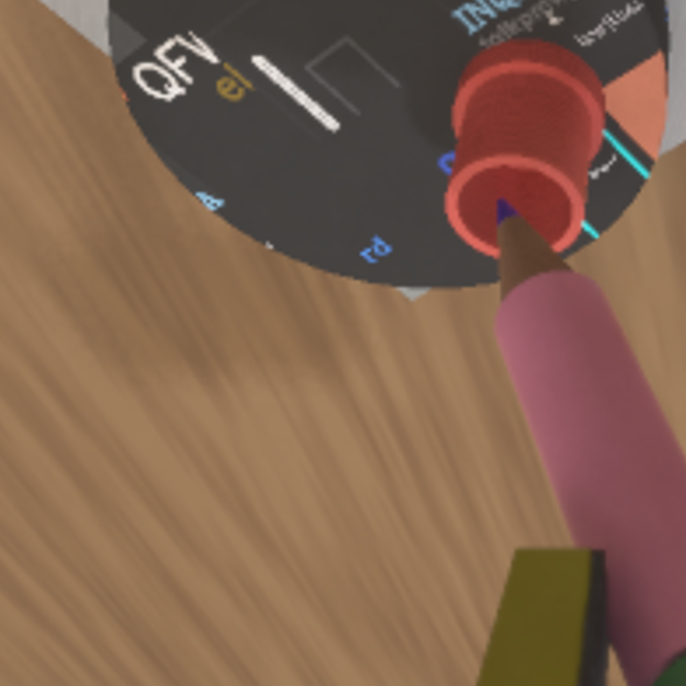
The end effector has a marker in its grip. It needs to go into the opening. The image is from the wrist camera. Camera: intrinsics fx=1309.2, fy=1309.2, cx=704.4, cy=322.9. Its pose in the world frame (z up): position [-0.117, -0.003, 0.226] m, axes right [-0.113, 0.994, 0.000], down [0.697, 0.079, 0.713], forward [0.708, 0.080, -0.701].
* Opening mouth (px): (515, 210)
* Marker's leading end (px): (501, 202)
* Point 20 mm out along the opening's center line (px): (502, 293)
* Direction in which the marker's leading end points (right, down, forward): [-0.34, -0.60, 0.73]
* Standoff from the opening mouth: 8 mm
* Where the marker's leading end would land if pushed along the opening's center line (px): (506, 169)
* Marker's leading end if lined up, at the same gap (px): (510, 243)
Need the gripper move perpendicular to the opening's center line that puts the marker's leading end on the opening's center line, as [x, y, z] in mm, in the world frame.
[8.5, 1.4, 0.0]
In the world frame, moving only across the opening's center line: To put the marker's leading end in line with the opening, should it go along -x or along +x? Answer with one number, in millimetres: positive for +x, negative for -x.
9
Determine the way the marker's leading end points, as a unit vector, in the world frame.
[0.14, -0.33, -0.93]
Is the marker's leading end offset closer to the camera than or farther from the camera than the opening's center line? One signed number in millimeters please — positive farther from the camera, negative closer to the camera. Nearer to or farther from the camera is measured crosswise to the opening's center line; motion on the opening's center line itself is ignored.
-8
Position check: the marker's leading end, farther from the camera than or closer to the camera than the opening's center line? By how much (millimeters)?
Closer, 8 mm
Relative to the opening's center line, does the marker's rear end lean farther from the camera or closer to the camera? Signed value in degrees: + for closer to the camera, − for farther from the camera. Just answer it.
11
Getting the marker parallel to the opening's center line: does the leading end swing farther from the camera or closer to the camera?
Closer
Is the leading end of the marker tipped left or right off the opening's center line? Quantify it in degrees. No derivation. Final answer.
Left, 18°
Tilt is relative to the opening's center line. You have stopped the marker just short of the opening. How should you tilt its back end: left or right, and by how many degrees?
Left, 18°
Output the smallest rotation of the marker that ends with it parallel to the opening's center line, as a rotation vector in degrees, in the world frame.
[19, 8, 0]
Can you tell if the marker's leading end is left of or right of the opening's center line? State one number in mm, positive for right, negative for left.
-2
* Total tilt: 21°
